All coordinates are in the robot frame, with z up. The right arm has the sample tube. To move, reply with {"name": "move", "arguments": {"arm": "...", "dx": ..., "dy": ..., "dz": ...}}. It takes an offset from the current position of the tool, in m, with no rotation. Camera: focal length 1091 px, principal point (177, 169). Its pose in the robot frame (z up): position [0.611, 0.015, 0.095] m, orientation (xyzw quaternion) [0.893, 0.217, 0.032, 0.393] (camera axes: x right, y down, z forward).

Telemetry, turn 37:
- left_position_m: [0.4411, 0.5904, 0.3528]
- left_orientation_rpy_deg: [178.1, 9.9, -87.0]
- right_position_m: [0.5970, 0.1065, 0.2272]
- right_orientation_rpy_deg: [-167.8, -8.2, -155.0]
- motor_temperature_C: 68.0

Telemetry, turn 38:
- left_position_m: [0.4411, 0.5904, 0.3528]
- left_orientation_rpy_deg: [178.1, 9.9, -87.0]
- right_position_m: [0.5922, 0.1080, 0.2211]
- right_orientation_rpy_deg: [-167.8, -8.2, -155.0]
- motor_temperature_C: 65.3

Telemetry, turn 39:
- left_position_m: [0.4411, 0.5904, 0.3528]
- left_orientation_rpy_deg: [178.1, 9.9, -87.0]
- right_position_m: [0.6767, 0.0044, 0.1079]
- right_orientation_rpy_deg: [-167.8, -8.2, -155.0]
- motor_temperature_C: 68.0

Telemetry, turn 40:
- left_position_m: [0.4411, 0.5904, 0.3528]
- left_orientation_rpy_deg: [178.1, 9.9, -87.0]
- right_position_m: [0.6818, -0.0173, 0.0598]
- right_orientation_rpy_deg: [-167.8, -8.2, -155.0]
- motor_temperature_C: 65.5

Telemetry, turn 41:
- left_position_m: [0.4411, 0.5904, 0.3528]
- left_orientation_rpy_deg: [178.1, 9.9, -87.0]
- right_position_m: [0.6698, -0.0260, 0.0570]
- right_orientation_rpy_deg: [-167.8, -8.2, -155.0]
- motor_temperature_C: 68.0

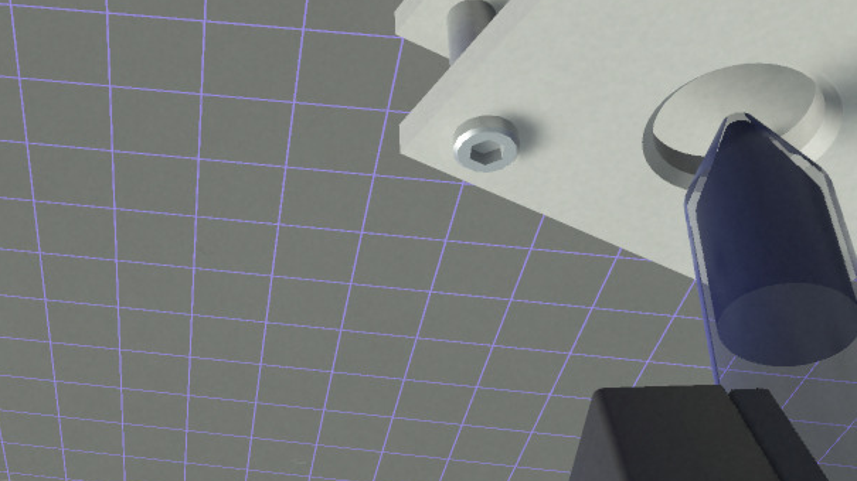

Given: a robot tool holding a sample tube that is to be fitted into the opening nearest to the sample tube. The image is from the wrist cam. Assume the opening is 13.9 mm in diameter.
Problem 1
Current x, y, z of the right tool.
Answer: [0.6698, -0.0260, 0.0570]

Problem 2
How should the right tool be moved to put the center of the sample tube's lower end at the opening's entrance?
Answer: {"name": "move", "arguments": {"arm": "right", "dx": 0.0019, "dy": -0.0014, "dz": -0.0013}}

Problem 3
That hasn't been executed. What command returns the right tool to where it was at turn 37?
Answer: {"name": "move", "arguments": {"arm": "right", "dx": -0.0728, "dy": 0.1325, "dz": 0.1702}}

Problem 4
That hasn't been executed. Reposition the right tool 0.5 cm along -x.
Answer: {"name": "move", "arguments": {"arm": "right", "dx": -0.0050, "dy": 0.0000, "dz": 0.0000}}
